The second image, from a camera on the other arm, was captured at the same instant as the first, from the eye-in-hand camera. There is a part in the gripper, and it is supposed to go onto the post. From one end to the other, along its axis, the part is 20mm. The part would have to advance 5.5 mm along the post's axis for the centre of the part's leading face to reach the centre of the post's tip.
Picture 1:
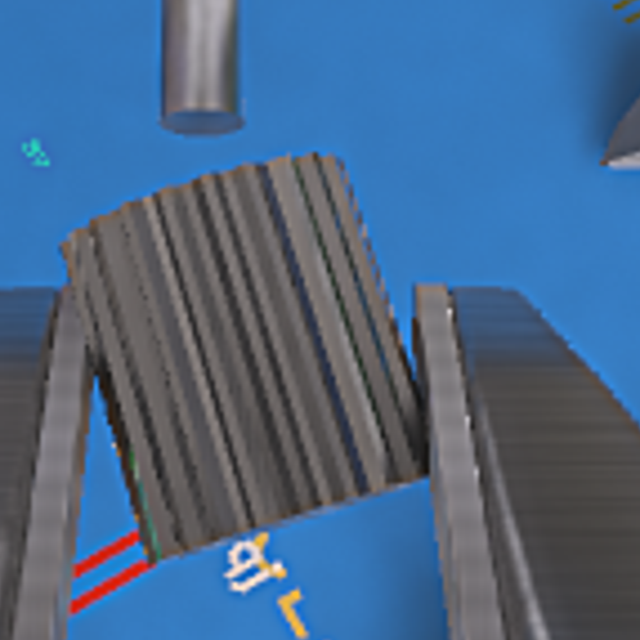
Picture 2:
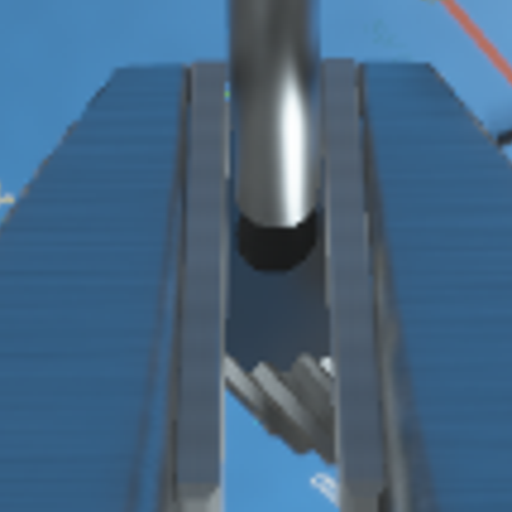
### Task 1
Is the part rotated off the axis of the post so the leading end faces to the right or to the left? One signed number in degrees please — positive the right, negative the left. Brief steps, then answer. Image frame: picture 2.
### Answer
Leading end at [277, 230]
10 mm back along its center line: [319, 285]
If it were straight, that would be at [278, 302]
The difference has a component of 41.0 px to the right
At about 14.11 px/mm, that's 41.0 / 14.11 = 2.9 mm
Its rear end leans asin(2.9 / 10) = 17° that way, so its leading end points to the left
Final answer: -17
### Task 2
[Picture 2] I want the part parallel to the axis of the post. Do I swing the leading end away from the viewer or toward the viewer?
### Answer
Away
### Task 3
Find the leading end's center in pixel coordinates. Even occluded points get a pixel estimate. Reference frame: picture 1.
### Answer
[201, 205]
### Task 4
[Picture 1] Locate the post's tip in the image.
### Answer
[202, 123]
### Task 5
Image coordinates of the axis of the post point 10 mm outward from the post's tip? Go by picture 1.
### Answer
[202, 275]
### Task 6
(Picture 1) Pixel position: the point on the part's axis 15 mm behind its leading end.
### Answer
[273, 440]
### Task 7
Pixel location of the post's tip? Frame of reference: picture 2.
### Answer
[276, 188]
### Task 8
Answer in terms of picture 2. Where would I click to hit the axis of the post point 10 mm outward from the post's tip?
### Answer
[278, 263]
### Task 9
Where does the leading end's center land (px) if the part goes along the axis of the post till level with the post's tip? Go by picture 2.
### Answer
[276, 188]
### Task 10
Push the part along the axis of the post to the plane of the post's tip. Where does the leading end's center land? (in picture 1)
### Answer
[201, 123]
